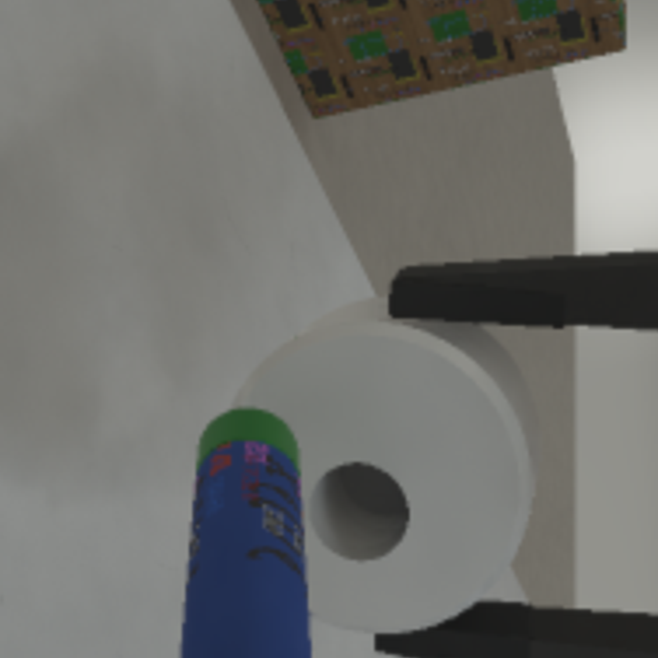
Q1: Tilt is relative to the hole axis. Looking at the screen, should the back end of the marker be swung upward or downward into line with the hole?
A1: upward

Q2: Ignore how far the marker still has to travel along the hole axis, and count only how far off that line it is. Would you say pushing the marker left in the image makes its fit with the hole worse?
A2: Yes

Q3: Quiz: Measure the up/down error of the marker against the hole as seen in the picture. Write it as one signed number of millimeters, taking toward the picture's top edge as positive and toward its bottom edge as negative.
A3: +12.1 mm

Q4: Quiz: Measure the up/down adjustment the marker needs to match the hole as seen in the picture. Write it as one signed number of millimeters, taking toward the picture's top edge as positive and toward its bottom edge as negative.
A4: -12.1 mm

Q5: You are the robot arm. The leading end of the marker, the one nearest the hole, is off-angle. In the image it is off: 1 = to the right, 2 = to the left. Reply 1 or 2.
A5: 2

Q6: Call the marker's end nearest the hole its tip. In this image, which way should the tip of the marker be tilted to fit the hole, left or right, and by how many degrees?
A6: Right, 13.9 degrees

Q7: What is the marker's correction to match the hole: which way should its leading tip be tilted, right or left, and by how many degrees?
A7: Right, 13.9 degrees
